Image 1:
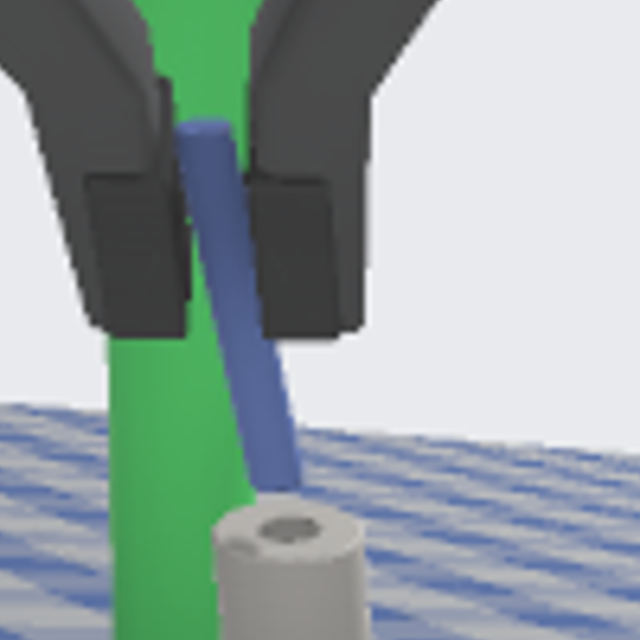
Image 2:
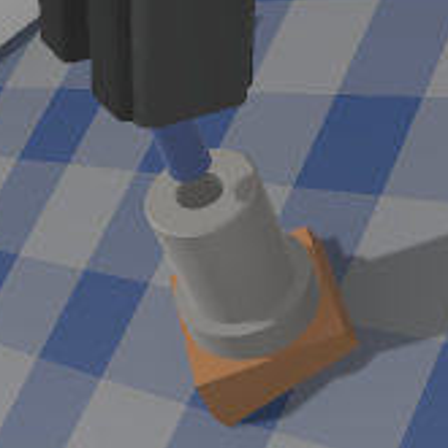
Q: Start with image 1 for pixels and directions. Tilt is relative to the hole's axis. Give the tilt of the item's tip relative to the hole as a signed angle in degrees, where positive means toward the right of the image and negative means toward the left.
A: +7°
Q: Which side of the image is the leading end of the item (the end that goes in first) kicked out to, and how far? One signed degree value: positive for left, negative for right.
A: -7°
